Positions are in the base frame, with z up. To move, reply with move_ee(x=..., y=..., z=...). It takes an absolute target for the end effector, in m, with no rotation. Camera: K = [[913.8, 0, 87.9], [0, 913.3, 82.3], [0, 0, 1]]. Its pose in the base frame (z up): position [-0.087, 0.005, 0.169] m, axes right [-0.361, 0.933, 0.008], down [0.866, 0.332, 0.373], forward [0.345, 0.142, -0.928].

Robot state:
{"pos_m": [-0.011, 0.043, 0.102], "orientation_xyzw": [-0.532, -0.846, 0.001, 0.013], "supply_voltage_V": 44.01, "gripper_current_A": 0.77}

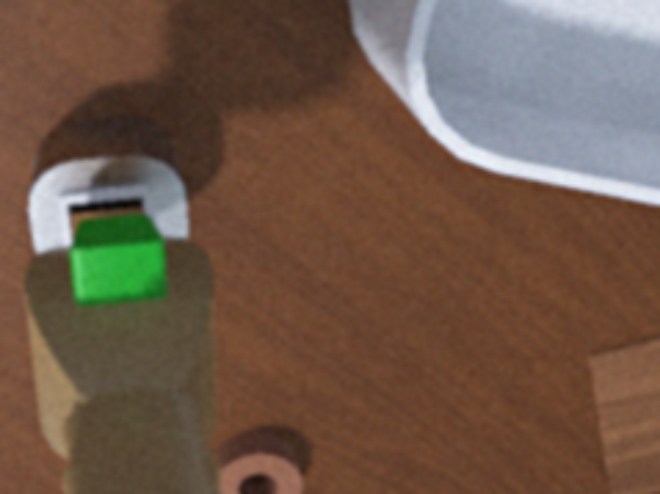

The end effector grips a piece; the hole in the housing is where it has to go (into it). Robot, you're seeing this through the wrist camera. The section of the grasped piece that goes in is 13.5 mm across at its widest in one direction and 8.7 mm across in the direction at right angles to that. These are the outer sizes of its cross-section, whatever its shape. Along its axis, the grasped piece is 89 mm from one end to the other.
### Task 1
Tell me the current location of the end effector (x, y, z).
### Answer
[-0.011, 0.043, 0.102]

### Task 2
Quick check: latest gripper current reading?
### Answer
0.77 A
